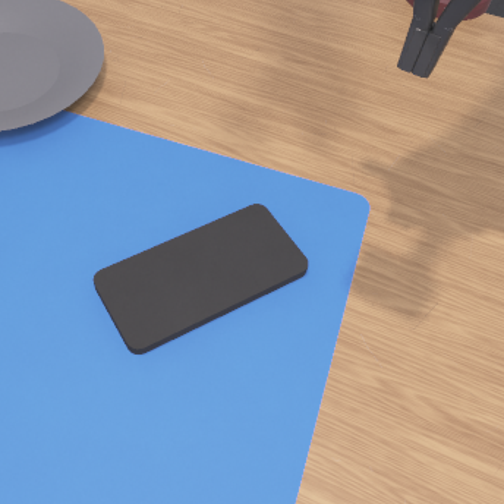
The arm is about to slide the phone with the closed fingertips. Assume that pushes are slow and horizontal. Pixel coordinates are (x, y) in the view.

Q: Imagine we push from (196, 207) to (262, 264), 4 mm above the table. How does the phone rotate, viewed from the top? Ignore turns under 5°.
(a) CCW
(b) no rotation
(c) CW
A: c
